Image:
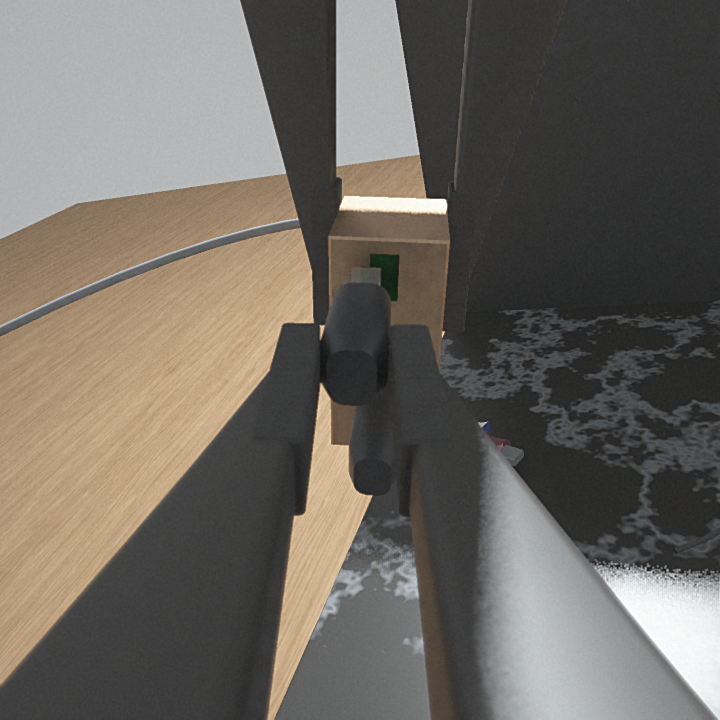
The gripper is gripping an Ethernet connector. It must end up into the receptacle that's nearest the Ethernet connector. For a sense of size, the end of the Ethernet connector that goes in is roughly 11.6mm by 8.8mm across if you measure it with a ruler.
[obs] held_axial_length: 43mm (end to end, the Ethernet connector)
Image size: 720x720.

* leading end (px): (365,291)
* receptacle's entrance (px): (384,277)
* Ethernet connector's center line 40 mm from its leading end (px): (352,369)
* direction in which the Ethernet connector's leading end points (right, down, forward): [0.06, -0.43, 0.90]
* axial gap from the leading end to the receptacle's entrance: 6.1 mm
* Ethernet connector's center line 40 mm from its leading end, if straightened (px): (347,382)
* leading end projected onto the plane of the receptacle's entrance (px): (367,281)
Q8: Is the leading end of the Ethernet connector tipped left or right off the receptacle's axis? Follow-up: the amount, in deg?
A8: left, 1 degree
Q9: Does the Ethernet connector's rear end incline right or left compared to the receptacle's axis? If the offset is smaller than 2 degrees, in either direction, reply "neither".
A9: neither
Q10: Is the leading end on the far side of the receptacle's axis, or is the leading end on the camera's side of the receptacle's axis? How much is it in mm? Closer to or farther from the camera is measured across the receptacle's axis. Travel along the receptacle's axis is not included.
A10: far side, 1.5 mm
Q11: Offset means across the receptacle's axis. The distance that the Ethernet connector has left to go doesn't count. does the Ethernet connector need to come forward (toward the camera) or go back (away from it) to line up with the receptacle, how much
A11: forward, 1.5 mm
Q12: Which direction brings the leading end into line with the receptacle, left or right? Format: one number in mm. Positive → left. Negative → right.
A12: -3.7
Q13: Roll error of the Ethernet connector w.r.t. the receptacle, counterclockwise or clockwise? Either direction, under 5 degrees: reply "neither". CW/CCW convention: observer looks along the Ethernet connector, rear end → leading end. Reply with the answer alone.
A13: neither
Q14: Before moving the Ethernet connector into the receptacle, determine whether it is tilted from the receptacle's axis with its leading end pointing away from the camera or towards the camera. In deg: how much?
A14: away, 4 degrees
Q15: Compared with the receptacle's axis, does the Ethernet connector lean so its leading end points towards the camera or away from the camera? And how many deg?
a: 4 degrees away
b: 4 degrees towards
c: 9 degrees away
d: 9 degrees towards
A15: a
